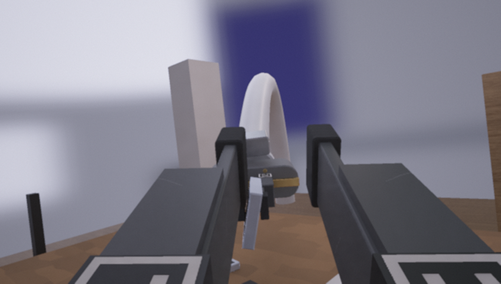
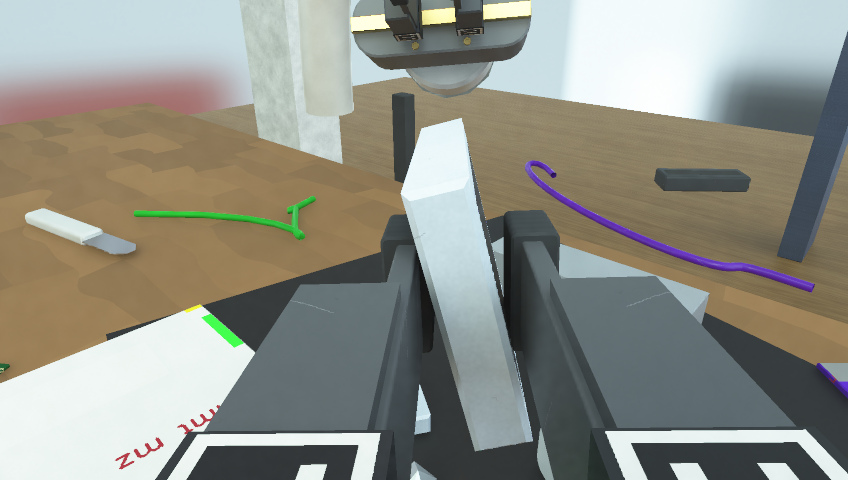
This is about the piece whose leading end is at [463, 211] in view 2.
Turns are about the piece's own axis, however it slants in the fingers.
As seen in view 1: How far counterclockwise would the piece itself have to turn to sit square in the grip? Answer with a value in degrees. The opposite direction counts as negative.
12
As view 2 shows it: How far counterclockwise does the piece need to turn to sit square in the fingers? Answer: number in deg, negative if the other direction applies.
-12
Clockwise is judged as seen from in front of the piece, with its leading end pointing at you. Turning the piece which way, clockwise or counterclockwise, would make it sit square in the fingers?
counterclockwise
